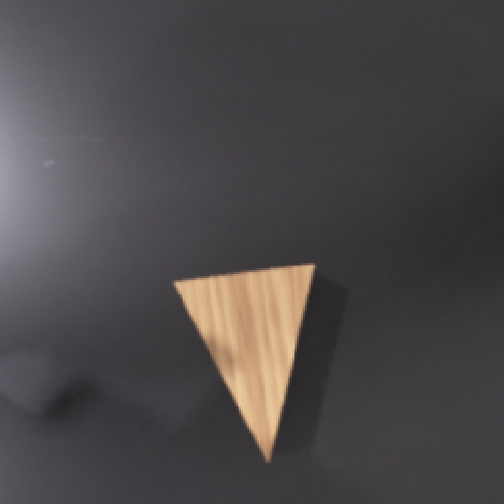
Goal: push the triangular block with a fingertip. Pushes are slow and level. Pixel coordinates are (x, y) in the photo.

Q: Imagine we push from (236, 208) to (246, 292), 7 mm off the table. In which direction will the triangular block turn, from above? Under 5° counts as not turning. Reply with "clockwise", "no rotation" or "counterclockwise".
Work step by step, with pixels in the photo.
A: In the photo, it goes mostly down.
The center of mass is at (253, 337).
The push's line passes through the center of mass.
Pushing down, through the center of mass, slides it with almost no turn.
Answer: no rotation
